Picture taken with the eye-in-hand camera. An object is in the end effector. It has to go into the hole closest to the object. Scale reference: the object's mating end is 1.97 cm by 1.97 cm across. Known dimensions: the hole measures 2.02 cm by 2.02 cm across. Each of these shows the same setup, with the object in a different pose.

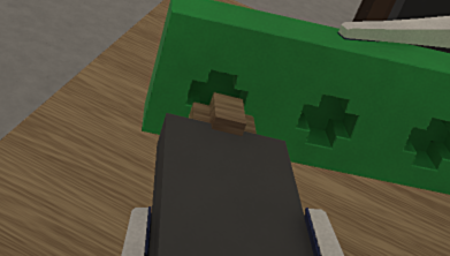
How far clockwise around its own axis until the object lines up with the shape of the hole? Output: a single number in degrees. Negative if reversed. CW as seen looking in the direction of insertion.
-2
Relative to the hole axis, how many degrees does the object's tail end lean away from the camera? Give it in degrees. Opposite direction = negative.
+1
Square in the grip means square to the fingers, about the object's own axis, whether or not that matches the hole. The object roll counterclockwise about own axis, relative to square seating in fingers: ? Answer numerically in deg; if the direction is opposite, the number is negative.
-15
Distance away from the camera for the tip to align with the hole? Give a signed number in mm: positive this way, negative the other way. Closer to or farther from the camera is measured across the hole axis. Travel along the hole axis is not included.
+3.4
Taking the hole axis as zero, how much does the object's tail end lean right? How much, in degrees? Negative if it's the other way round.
0
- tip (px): [219, 120]
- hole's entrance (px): [217, 98]
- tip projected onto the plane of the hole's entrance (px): [216, 90]

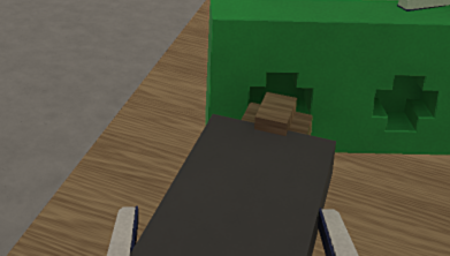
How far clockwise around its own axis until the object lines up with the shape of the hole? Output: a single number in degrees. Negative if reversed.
+1
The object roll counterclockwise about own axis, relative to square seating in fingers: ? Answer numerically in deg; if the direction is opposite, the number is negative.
+1
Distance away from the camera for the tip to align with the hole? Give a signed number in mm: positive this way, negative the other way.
-2.4
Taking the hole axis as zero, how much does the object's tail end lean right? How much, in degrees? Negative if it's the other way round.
-21
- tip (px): [280, 120]
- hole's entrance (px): [280, 101]
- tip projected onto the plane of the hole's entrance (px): [277, 108]
